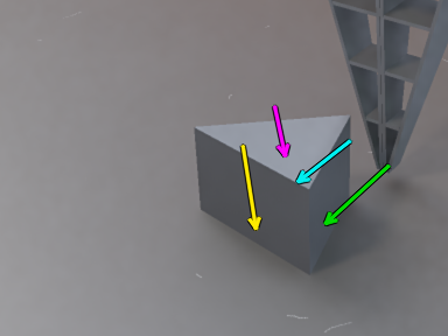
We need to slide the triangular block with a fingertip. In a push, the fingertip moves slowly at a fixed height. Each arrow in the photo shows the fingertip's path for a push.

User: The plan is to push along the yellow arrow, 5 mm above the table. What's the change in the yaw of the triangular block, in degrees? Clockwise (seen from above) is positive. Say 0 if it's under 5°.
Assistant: -52
